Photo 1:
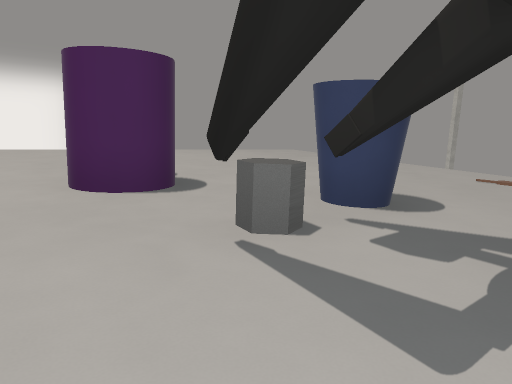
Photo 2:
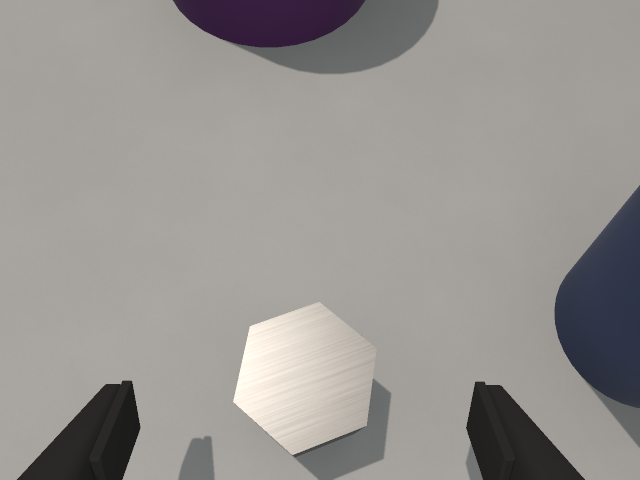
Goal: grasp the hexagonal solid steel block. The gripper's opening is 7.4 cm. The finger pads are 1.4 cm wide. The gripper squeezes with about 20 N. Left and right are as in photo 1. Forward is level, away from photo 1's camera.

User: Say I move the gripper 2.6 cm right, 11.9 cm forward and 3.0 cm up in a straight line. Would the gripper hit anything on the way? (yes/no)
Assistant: yes
